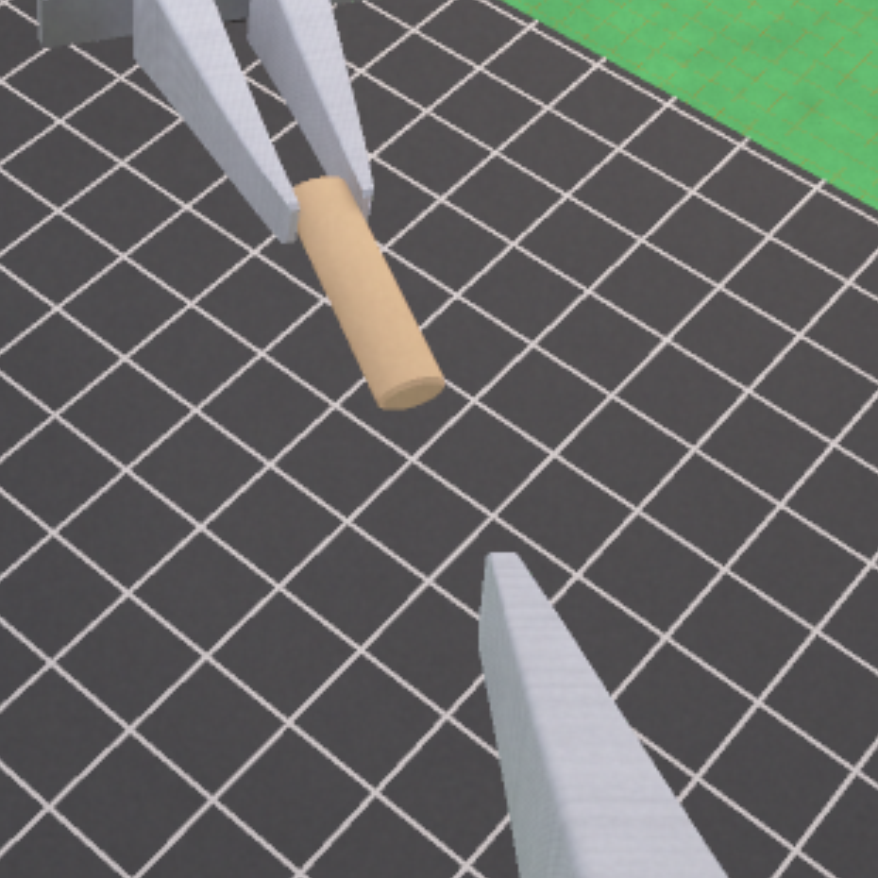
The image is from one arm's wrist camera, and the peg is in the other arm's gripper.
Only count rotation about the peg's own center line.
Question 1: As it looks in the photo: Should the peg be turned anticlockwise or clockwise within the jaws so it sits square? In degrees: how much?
Clockwise, 6.1°
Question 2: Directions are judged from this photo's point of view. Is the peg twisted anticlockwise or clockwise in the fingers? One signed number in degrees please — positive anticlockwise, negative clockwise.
6.1
